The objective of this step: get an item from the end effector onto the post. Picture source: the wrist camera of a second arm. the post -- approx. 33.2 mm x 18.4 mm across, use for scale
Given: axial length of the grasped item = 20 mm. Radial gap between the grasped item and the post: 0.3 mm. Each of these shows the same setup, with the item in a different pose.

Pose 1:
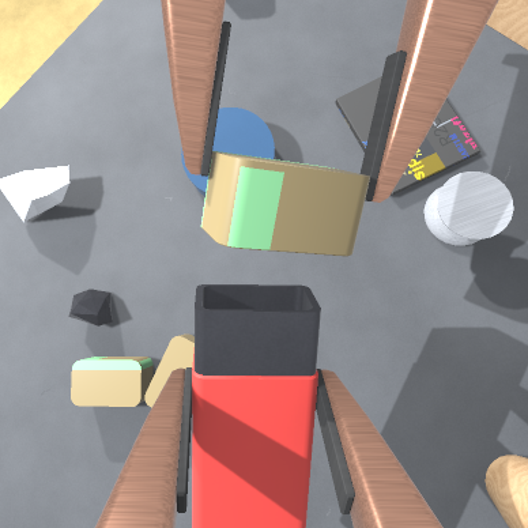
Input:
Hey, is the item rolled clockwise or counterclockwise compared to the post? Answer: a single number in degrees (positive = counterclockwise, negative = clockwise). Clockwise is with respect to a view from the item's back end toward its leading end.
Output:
16
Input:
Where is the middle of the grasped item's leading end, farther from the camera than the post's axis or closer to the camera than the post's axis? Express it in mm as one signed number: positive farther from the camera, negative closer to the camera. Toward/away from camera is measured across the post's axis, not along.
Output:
-1.5
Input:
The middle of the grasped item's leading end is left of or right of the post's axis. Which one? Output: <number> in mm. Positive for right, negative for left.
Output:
4.6
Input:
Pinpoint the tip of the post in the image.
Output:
(255, 297)
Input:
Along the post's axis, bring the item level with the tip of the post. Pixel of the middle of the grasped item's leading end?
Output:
(272, 300)
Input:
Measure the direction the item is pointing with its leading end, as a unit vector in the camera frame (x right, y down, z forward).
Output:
[-0.15, 0.96, 0.22]

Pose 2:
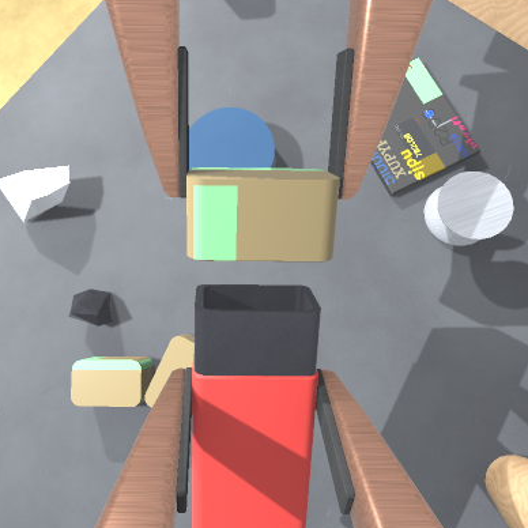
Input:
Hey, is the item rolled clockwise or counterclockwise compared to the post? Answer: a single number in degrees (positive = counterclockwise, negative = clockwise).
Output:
0
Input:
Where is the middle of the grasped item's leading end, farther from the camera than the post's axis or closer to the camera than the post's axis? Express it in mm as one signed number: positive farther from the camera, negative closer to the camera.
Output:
0.0
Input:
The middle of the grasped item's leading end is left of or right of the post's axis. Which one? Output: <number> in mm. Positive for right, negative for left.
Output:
0.0
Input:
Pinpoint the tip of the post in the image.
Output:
(255, 297)
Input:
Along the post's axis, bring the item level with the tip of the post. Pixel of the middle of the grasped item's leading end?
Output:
(255, 297)
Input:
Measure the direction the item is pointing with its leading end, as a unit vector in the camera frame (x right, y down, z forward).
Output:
[-0.01, 0.97, 0.26]

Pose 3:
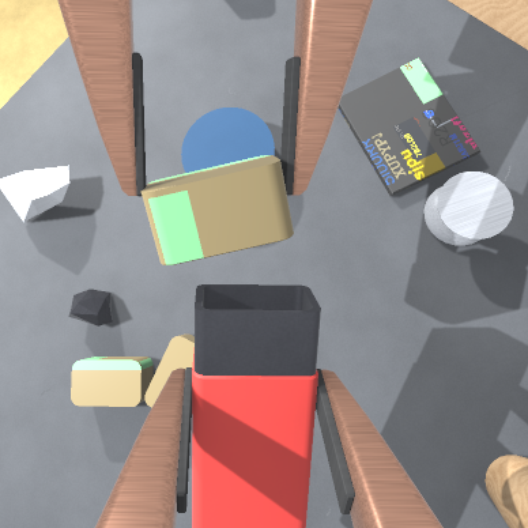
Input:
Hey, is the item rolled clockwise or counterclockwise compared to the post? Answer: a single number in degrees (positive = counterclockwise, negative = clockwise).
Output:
1
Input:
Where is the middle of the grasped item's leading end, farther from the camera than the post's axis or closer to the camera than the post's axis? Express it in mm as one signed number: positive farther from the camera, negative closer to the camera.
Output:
6.9
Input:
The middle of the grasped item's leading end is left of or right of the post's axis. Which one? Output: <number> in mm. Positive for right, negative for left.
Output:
-8.7
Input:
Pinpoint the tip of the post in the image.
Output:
(255, 297)
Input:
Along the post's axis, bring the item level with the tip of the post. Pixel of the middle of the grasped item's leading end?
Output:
(224, 286)
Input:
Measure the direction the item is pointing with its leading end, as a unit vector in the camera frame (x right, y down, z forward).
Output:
[0.22, 0.94, 0.25]

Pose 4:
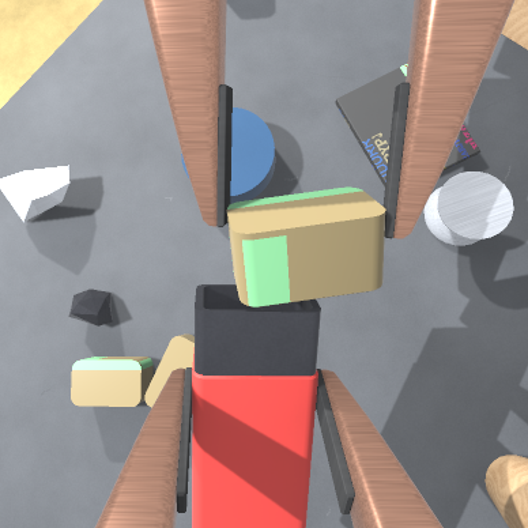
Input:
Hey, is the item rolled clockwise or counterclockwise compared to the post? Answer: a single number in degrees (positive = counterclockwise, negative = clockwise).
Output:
3
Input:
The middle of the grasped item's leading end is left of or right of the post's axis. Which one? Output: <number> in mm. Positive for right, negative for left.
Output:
12.9
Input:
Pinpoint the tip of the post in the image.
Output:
(255, 297)
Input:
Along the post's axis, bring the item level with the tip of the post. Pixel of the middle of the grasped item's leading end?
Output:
(302, 298)
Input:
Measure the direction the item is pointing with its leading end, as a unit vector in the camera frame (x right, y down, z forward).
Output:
[0.12, 0.91, 0.40]

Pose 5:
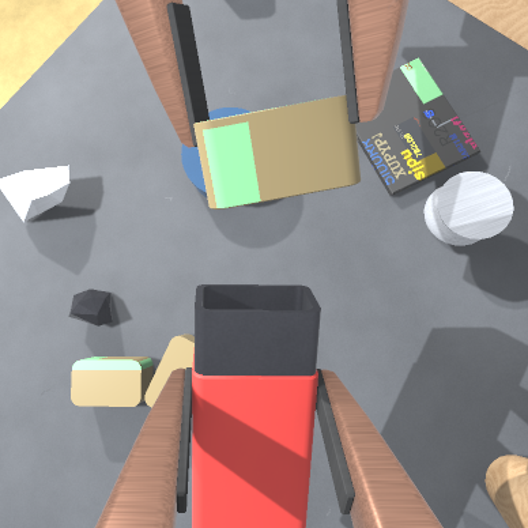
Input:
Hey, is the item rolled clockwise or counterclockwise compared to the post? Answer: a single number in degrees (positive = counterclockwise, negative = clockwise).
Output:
1
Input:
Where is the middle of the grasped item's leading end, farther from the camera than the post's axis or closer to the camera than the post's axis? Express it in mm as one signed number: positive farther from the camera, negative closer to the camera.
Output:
-0.3
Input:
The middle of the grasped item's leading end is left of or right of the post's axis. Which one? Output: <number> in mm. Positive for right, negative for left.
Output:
5.3
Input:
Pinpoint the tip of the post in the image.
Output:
(255, 297)
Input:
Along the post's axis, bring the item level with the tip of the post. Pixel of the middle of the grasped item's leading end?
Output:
(274, 298)
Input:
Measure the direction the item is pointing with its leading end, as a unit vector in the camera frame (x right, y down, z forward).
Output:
[0.18, 0.95, 0.25]

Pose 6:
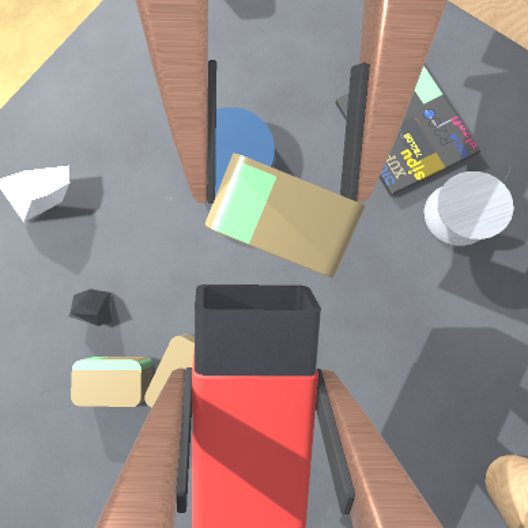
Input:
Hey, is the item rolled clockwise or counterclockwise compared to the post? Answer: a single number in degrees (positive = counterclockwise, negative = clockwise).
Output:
-2
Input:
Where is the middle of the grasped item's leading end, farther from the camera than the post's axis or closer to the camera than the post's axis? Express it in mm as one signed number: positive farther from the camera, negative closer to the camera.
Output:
5.1
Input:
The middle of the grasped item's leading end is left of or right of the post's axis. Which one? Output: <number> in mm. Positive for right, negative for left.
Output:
2.6
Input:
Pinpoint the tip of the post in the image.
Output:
(255, 297)
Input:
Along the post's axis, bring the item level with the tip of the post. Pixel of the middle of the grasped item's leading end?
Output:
(264, 290)
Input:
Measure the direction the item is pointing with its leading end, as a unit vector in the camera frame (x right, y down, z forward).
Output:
[-0.37, 0.92, 0.11]

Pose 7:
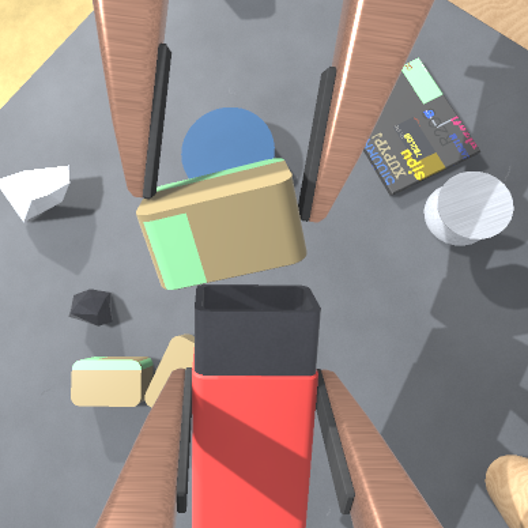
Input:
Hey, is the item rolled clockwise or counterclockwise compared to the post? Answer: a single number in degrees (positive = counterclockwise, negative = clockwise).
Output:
-3
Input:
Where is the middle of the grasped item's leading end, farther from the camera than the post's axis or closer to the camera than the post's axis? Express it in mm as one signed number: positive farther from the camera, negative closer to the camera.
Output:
-4.3
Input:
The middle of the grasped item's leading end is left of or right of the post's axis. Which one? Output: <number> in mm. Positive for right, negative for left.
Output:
-6.5
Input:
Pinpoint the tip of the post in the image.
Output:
(255, 297)
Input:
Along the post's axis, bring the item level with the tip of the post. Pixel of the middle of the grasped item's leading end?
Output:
(231, 302)
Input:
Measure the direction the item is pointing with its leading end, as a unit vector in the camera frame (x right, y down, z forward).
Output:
[0.25, 0.89, 0.37]

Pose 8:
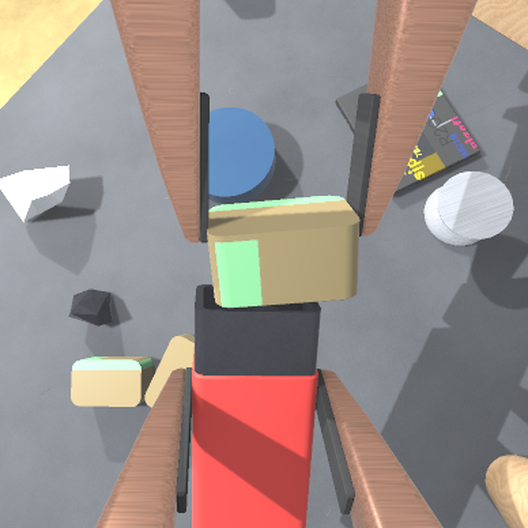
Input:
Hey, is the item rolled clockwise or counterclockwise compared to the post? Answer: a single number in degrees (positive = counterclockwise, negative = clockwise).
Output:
-2
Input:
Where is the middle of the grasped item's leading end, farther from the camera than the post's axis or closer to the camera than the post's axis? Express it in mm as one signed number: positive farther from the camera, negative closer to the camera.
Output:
1.5
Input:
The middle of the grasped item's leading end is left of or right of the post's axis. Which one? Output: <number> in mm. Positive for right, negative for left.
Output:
7.1
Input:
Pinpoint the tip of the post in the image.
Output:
(255, 297)
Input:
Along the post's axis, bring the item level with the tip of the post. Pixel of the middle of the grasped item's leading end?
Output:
(281, 296)
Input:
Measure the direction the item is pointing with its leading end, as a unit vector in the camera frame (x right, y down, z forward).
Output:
[0.10, 0.92, 0.39]
